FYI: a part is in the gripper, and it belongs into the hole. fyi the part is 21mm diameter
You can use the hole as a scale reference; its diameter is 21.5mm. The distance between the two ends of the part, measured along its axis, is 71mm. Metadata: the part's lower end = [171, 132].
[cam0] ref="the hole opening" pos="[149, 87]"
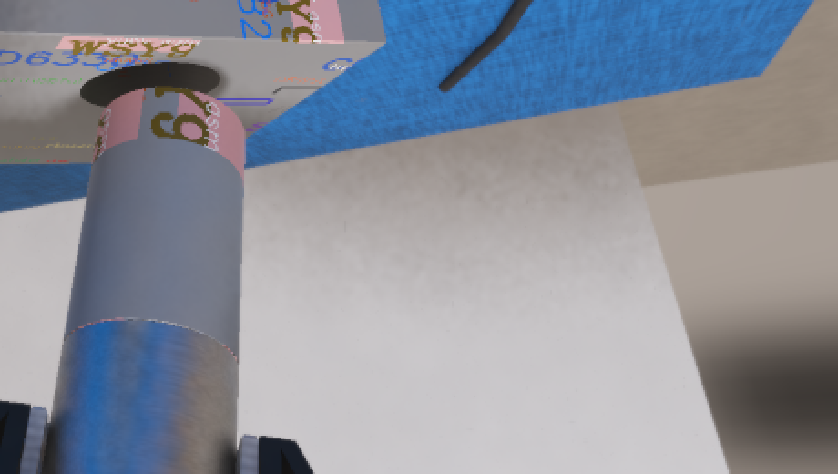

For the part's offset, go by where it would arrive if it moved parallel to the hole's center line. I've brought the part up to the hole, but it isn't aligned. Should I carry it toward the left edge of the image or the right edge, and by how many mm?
The left edge, 2 mm
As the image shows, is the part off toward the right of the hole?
Yes
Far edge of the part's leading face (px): [170, 174]
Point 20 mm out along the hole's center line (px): [164, 217]
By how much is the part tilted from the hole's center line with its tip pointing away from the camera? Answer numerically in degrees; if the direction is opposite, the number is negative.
23
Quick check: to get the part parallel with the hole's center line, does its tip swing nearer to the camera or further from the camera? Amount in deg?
Nearer, 23 degrees
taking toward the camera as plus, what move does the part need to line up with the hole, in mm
-5 mm
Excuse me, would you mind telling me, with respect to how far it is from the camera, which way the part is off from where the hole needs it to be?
Too near the camera
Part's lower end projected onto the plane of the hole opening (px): [164, 73]
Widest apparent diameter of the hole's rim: 141 px
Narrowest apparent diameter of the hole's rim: 44 px
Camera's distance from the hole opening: 14.2 cm
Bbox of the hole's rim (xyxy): [80, 62, 220, 108]
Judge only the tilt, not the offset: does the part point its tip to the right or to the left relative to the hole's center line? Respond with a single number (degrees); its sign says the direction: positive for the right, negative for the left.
10
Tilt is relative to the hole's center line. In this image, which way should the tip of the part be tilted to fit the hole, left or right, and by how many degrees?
Left, 10 degrees
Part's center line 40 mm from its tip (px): [144, 410]
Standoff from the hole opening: 9 mm
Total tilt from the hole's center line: 25 degrees
